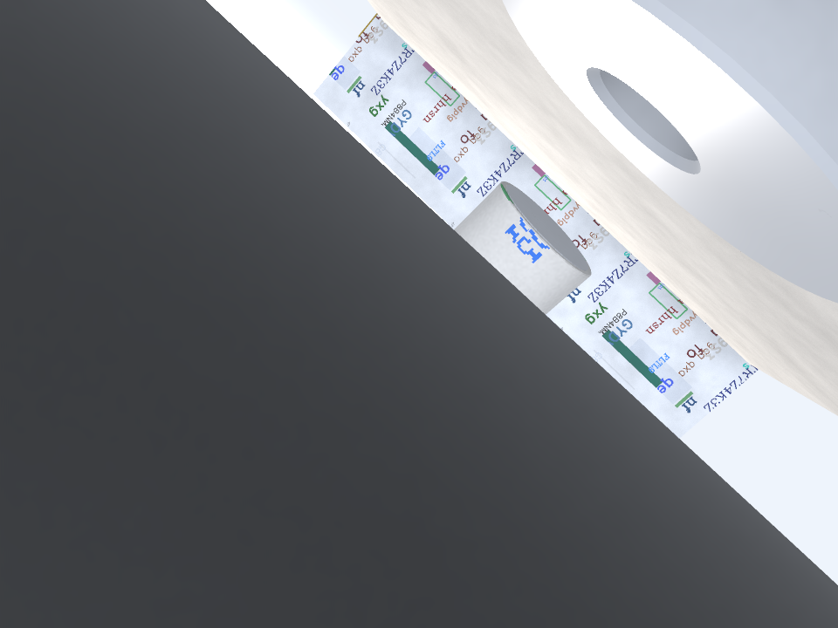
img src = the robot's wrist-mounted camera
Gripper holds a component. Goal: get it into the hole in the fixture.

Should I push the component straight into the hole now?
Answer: Not yet. Tilt the component's back end 3° to the right and 10° toward the viewer, pivoting on its tip. Shift the component 1.1 mm to the left and 4.8 mm away from the viewer. Then push it straight in.
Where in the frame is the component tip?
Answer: (547, 226)
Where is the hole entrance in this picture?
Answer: (641, 121)
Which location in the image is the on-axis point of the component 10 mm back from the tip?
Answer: (512, 260)
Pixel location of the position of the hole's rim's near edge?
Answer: (653, 109)
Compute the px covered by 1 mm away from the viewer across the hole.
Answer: 1.2
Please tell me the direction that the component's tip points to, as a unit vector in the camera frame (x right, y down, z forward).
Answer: [0.66, -0.64, -0.38]
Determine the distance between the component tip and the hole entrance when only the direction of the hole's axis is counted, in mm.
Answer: 27.3
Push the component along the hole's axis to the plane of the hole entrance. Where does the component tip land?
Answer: (650, 121)
